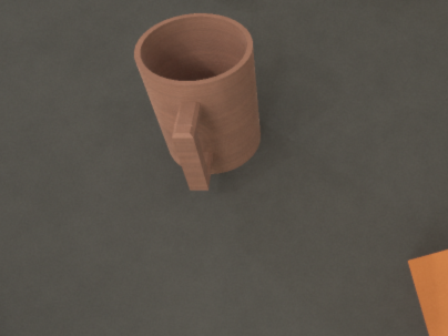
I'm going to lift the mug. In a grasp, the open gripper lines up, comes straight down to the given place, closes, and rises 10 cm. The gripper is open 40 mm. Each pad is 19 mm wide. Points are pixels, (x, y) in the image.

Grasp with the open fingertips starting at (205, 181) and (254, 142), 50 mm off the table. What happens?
The fingers miss it, and close on air.
